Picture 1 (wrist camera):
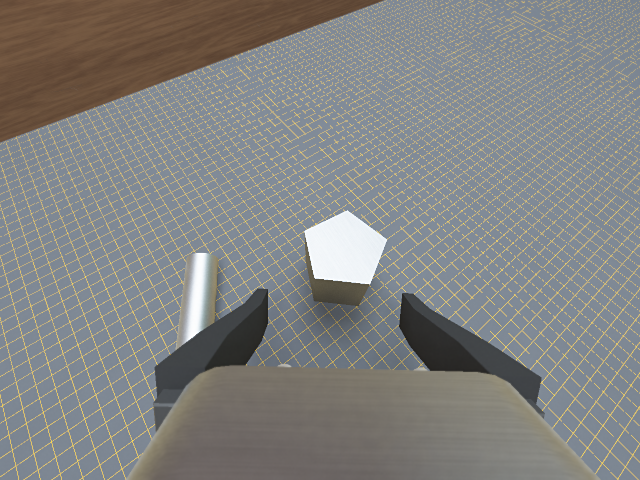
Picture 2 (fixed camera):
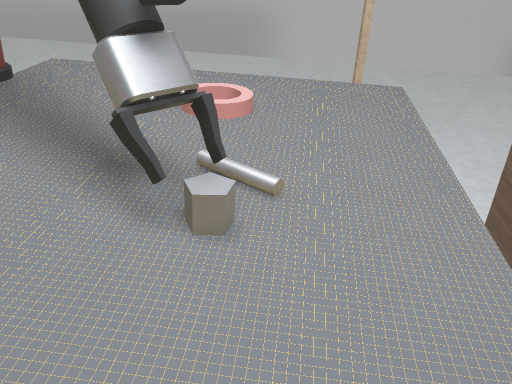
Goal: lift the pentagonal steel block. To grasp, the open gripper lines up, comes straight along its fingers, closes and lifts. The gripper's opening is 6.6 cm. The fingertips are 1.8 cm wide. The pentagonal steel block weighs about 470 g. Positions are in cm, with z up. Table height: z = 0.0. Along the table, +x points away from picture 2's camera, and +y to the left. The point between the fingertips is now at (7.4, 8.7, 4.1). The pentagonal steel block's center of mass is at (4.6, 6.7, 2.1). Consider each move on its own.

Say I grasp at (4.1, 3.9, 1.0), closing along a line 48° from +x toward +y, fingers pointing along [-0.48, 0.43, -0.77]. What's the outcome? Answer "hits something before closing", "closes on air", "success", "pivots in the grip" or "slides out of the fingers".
hits something before closing

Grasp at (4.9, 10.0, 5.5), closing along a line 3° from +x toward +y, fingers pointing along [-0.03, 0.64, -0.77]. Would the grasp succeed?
No.

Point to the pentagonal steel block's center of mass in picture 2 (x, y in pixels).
(209, 204)

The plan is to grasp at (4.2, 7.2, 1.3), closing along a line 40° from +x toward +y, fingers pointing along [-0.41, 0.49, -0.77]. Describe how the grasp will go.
It's held firmly, and lifts cleanly.

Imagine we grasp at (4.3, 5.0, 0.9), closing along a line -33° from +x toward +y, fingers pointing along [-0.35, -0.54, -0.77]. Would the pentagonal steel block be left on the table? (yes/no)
no

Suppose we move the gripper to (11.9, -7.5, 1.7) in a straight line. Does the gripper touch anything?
Yes

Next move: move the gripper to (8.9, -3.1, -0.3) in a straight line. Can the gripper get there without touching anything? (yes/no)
no

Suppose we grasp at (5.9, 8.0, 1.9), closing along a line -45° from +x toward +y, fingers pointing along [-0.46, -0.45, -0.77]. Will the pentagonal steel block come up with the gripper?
Yes.

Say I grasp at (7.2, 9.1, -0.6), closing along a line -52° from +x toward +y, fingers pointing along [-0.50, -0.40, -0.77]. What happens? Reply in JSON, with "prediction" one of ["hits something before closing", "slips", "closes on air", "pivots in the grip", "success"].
{"prediction": "hits something before closing"}

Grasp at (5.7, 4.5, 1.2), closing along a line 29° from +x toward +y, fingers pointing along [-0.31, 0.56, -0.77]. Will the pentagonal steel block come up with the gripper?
No.

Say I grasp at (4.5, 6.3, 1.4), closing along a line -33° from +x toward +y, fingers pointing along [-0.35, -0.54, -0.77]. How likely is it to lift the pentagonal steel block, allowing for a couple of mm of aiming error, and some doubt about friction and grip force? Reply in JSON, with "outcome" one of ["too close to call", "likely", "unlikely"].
{"outcome": "likely"}
